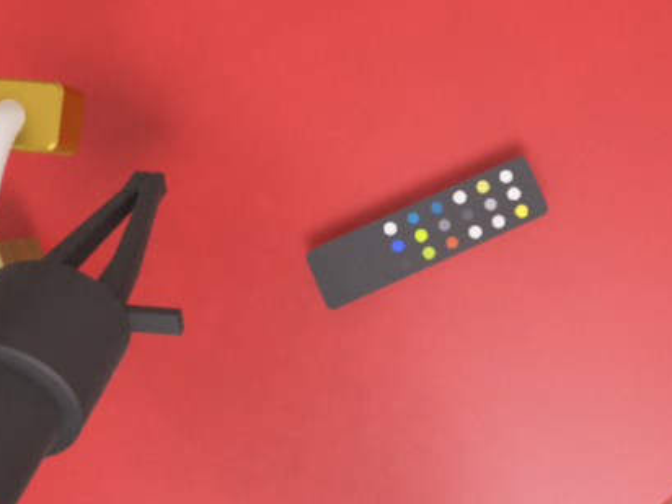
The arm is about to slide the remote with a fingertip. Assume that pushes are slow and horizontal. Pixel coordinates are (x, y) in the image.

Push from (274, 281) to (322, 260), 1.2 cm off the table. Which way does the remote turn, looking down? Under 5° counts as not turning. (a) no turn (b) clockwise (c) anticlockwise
a
